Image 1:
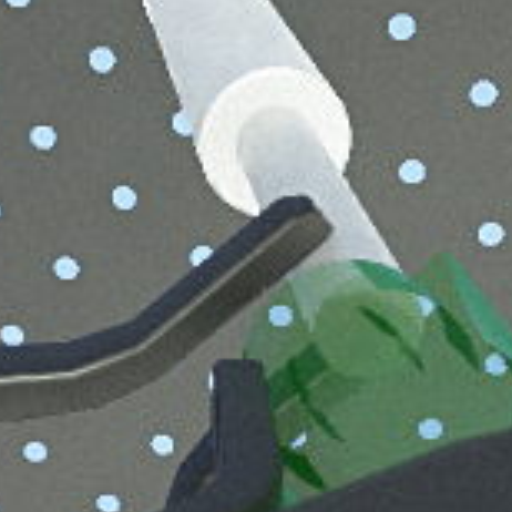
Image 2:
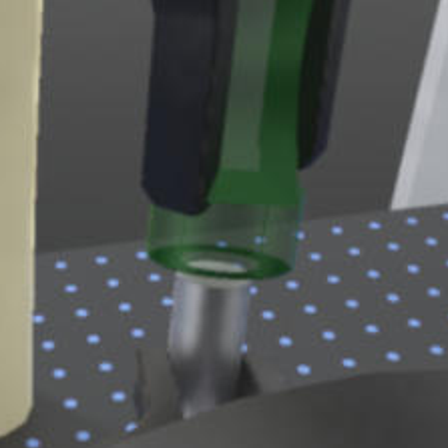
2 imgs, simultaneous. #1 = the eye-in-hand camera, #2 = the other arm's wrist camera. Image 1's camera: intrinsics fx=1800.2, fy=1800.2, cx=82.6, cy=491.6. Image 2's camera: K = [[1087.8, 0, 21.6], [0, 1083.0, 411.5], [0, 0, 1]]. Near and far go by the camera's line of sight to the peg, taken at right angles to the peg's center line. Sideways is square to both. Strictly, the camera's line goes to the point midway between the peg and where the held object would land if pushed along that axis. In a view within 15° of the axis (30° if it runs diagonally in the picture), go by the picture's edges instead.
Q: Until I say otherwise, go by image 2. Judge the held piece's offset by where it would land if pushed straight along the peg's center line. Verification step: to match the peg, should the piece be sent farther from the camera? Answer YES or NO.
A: YES

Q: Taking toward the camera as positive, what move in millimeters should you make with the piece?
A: -2.8 mm

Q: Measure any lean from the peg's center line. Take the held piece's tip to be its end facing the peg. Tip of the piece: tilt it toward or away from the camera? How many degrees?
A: Away, 6°
